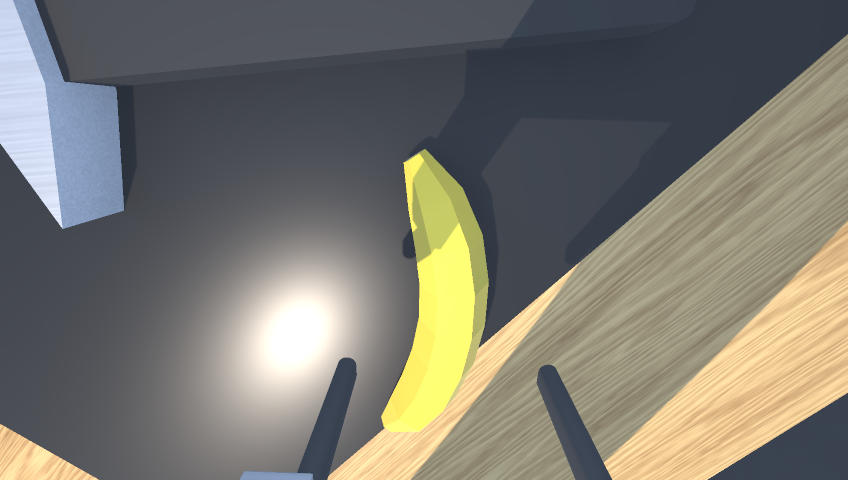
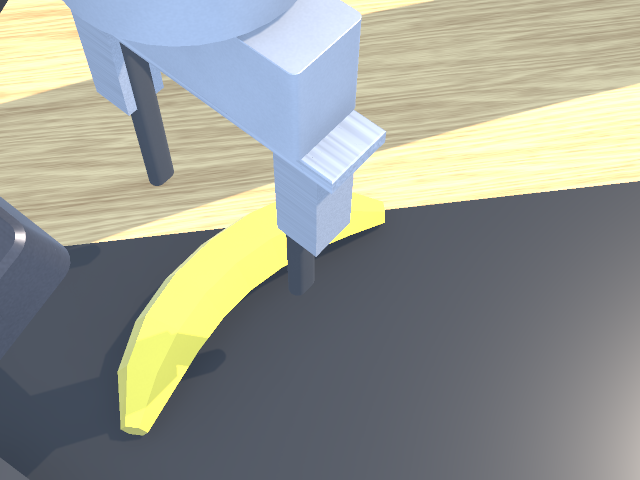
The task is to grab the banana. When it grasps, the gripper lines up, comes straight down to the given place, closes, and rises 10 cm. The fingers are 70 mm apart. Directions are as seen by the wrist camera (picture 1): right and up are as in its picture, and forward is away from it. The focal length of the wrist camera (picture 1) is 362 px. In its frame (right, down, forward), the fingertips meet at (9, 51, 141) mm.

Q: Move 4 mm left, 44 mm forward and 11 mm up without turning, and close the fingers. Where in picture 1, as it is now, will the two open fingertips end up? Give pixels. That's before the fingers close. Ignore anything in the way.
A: (366, 316) and (502, 320)

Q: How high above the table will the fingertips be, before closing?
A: 3 mm

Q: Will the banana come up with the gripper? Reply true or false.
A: true

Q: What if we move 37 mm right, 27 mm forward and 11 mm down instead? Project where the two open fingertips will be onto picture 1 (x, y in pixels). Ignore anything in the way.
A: (446, 370) and (597, 375)

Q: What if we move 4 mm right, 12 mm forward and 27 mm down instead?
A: (371, 421) and (536, 427)

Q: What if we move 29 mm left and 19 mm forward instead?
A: (300, 352) and (458, 358)
